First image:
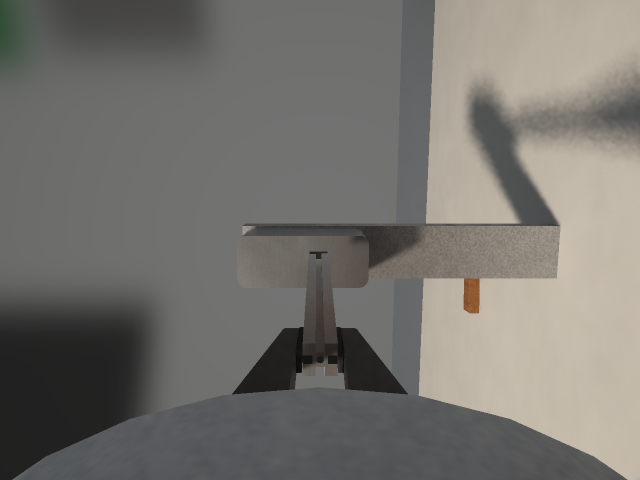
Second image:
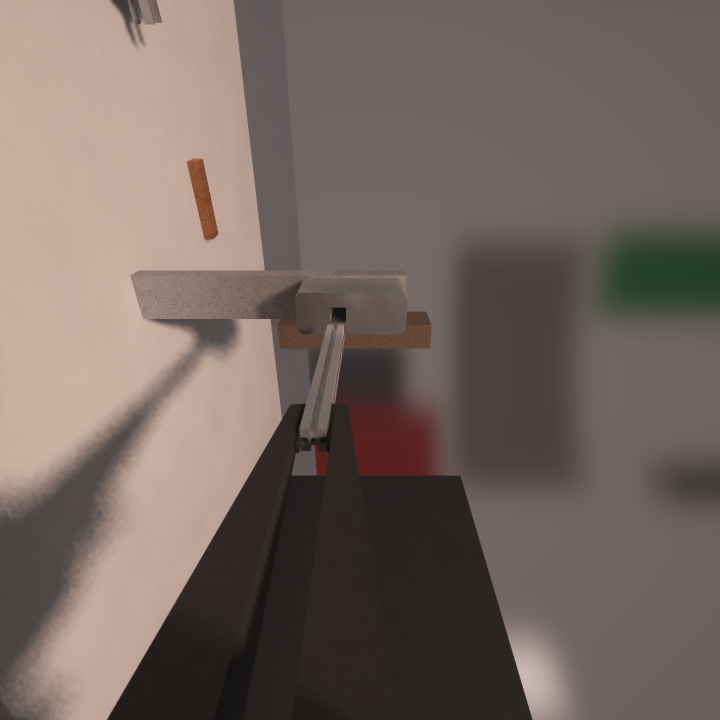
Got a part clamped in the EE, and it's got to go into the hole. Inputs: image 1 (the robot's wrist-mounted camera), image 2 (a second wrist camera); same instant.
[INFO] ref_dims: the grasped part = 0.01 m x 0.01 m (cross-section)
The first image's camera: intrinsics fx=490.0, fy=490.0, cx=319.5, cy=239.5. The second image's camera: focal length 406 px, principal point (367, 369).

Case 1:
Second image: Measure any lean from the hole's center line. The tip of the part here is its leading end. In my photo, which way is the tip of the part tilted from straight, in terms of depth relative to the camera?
Away from the camera
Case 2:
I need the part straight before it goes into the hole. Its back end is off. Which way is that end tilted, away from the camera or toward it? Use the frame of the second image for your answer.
Toward the camera.
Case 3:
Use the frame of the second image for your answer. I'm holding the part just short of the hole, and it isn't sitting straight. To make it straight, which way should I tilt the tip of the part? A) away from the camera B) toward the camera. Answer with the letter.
B
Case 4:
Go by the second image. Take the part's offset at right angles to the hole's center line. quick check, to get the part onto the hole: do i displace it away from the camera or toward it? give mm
toward the camera, 3 mm
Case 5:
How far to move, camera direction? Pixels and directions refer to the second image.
3 mm toward the camera.
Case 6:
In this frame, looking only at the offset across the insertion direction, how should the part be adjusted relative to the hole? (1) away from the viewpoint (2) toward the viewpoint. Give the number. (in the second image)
2
